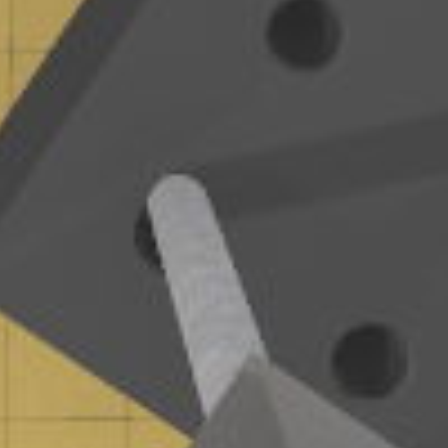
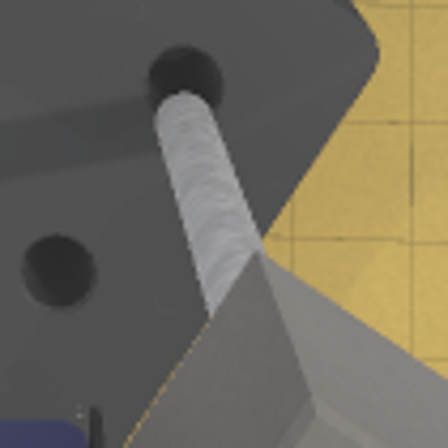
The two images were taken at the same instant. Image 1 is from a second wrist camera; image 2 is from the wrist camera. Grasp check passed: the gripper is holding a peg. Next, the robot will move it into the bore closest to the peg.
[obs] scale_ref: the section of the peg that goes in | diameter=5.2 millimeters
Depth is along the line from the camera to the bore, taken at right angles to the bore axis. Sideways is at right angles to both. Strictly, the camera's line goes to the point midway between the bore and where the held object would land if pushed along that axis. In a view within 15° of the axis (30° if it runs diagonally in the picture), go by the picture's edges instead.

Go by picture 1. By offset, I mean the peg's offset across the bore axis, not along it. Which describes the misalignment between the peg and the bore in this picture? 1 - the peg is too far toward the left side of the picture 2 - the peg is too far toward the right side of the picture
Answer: 2

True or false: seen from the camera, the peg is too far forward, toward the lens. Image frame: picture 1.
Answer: True

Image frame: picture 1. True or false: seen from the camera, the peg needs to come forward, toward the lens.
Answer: False

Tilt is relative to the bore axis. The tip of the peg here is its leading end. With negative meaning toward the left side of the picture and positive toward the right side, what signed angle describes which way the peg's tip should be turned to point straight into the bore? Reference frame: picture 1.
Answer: -2°
